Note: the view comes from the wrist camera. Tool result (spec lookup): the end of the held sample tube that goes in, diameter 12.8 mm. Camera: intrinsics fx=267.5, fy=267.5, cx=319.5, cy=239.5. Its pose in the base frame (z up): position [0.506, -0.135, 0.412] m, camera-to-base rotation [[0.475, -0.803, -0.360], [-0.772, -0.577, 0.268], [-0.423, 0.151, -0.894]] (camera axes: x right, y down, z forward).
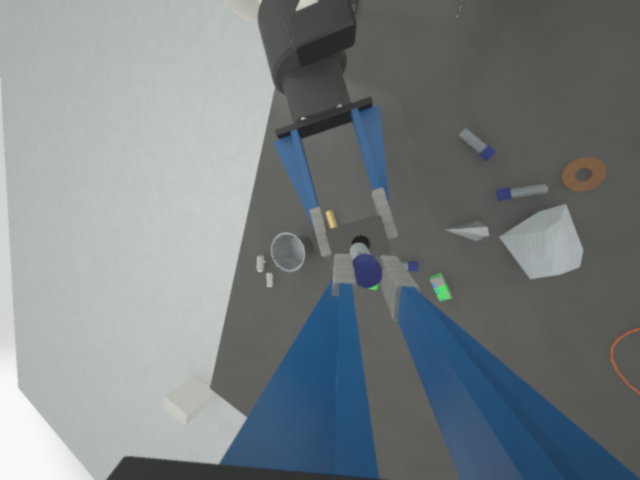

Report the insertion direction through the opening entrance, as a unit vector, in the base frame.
[-0.23, 0.23, -0.95]

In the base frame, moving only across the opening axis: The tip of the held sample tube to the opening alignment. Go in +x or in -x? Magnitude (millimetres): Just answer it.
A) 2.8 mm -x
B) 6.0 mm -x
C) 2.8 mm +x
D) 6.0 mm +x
C

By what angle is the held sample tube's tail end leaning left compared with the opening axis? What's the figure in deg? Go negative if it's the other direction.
-4

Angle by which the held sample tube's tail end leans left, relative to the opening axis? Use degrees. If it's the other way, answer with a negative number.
-4

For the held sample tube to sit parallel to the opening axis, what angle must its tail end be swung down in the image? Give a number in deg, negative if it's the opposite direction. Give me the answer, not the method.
-6

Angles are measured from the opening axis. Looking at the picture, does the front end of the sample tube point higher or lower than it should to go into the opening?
higher

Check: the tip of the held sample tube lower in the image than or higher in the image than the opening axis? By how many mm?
1.7 mm lower

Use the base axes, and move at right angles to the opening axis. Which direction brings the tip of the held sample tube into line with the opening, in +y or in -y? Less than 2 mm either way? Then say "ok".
ok

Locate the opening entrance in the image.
(360, 244)

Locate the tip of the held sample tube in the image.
(358, 251)

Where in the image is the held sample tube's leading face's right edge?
(366, 251)

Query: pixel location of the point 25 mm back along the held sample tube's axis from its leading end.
(362, 260)

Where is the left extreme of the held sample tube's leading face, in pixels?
(350, 251)

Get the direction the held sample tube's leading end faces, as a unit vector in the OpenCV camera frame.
[0.05, -0.19, 0.98]

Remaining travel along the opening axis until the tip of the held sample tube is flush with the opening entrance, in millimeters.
Can't tell exactly from nearly end-on: about 19 to 42 mm. A look from the side would help.

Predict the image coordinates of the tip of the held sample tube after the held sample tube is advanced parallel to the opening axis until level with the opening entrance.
(357, 246)

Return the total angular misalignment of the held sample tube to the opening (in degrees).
7
